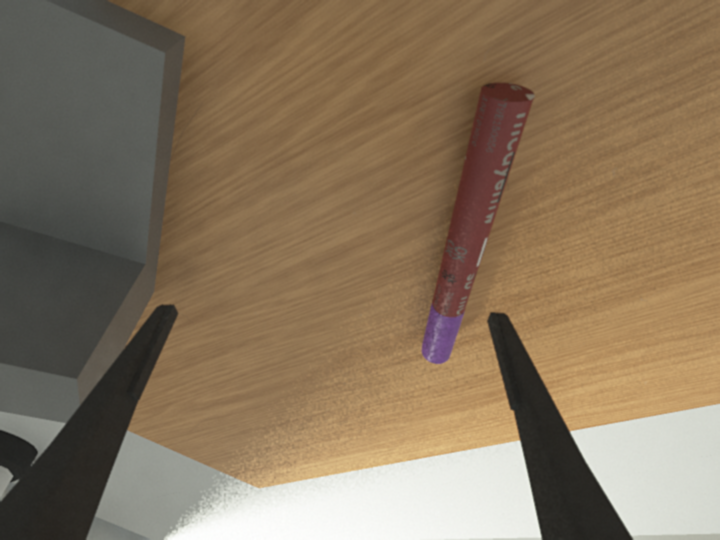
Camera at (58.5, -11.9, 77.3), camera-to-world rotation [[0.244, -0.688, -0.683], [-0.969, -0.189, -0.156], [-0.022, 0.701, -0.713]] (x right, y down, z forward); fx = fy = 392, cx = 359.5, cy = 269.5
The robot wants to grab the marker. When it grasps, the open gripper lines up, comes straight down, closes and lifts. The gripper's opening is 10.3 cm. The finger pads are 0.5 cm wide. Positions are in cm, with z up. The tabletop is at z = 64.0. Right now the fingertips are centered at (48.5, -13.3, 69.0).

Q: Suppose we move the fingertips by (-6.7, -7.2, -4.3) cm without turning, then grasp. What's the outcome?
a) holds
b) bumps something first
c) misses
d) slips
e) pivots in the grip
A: a
